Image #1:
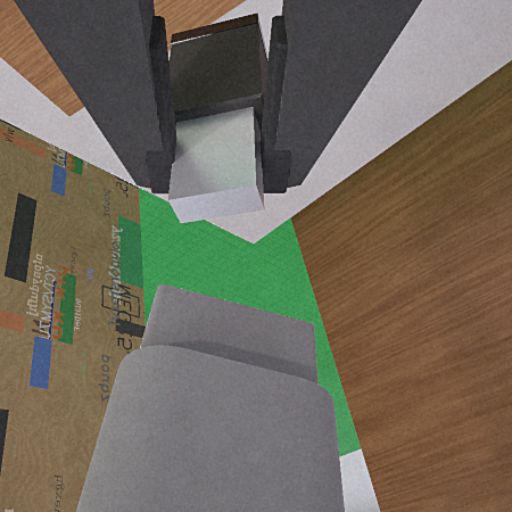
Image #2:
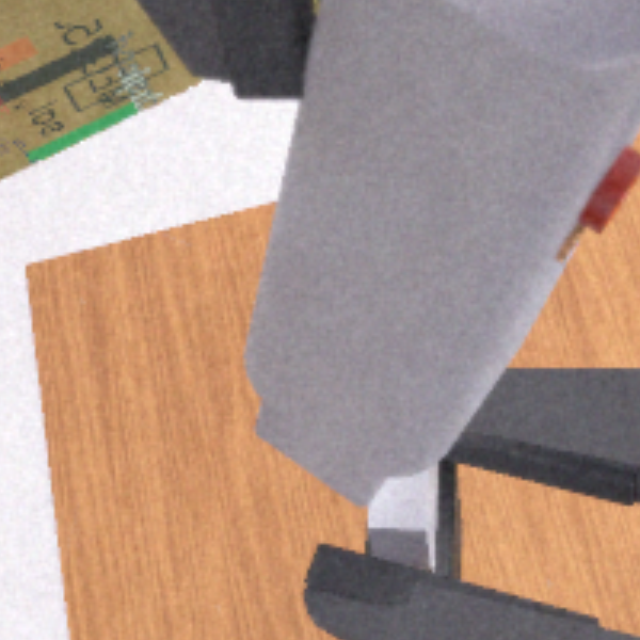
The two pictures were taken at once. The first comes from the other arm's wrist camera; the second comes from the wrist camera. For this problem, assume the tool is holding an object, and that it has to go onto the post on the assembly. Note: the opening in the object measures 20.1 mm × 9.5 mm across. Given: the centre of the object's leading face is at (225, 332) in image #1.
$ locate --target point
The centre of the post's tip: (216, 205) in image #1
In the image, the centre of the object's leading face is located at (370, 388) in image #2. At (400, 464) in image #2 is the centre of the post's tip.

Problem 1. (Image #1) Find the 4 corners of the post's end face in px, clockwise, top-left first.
(168, 200), (256, 185), (264, 209), (180, 223)
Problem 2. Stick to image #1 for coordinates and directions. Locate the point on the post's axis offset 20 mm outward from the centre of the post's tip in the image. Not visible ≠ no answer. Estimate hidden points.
(214, 287)
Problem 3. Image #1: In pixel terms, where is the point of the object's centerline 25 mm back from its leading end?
(209, 477)
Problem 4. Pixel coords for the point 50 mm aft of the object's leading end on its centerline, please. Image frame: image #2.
(455, 171)
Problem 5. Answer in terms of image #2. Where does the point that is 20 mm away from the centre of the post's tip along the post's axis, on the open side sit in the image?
(391, 404)
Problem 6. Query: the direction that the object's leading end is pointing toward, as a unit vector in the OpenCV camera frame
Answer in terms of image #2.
[-0.25, 0.59, 0.77]
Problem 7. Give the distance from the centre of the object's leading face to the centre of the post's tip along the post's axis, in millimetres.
28.2 mm
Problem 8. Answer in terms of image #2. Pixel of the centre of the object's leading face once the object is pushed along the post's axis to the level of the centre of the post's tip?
(386, 474)
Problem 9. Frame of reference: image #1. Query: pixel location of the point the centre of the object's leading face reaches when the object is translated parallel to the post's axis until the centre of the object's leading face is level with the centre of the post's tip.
(226, 209)
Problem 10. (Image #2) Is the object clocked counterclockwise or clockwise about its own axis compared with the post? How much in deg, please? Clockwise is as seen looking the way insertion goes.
clockwise, 30 degrees
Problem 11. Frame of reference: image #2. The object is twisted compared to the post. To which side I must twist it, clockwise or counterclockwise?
Counterclockwise
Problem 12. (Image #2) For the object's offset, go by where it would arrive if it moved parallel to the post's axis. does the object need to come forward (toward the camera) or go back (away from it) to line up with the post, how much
back, 1.1 mm
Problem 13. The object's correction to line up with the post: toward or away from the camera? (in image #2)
Away
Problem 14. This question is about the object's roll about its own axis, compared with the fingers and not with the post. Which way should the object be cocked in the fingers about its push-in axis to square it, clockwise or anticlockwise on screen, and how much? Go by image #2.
anticlockwise, 30°
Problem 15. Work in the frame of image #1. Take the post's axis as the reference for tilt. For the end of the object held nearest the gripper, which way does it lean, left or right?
left
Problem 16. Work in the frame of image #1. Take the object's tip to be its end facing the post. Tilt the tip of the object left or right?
Left
